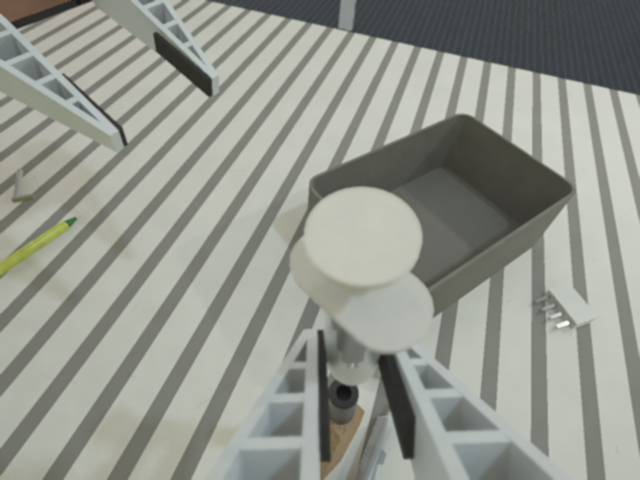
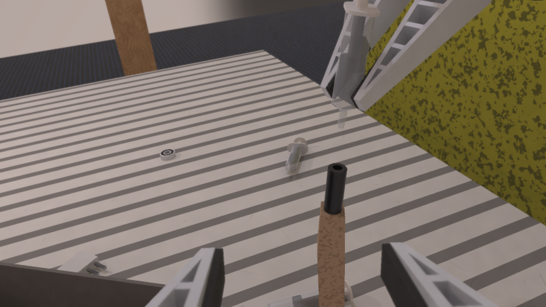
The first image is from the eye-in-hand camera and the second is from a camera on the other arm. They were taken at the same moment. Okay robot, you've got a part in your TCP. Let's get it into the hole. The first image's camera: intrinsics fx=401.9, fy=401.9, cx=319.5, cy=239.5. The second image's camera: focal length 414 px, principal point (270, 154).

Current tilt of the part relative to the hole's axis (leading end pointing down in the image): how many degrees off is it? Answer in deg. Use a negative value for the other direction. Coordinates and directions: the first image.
-3
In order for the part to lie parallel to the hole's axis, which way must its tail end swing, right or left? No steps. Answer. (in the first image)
Right
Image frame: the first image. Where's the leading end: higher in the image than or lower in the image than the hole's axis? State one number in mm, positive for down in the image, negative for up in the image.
0.1
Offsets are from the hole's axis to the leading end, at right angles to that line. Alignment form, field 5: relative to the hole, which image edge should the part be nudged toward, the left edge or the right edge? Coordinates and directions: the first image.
Left edge
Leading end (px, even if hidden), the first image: (350, 371)
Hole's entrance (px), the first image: (343, 392)
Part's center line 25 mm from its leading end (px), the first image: (353, 345)
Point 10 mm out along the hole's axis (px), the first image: (344, 384)
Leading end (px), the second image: (340, 127)
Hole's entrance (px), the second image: (337, 167)
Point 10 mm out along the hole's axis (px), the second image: (339, 151)
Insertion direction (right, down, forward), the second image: [-0.02, 0.86, 0.50]
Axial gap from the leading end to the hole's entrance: 24.0 mm
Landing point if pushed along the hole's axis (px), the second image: (336, 166)
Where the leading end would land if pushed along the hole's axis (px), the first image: (347, 392)
